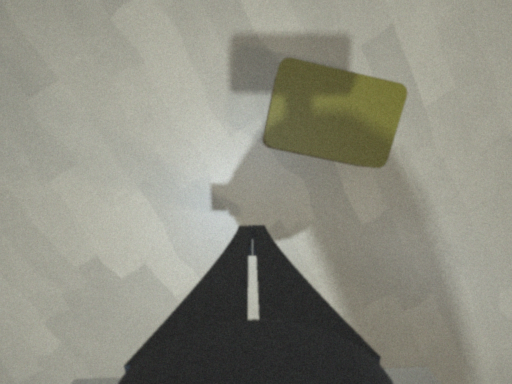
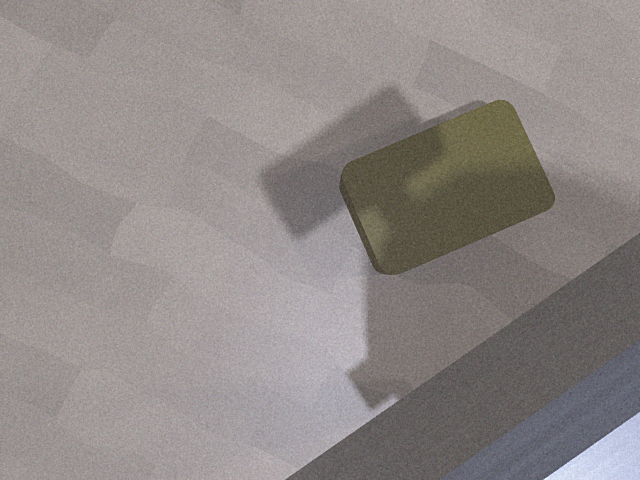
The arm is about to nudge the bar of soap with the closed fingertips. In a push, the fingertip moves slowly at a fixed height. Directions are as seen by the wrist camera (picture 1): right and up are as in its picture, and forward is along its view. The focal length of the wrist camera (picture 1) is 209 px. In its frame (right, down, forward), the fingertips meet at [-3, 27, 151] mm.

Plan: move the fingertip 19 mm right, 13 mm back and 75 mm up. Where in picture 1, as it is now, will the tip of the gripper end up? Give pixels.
[279, 118]

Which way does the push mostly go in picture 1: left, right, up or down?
up

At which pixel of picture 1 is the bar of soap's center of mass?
[328, 118]

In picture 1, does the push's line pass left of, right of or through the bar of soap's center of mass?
Left of it

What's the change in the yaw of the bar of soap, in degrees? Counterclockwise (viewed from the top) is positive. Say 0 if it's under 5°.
-22
